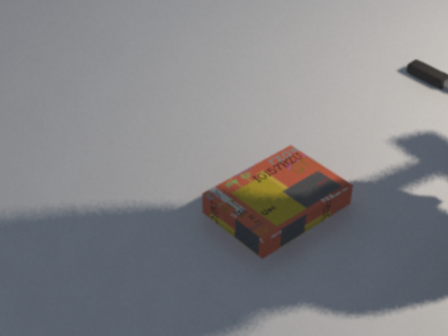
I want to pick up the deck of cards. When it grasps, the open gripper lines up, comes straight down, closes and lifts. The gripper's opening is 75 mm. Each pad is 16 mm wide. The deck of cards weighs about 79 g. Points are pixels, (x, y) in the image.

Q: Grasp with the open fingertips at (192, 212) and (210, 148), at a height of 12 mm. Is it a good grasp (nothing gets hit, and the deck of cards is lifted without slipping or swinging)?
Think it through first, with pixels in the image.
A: Way in: clear.
The fingers overlap it by 5 mm from their tips.
They only catch its edge, so the first finger pushes it aside.
Answer: No.
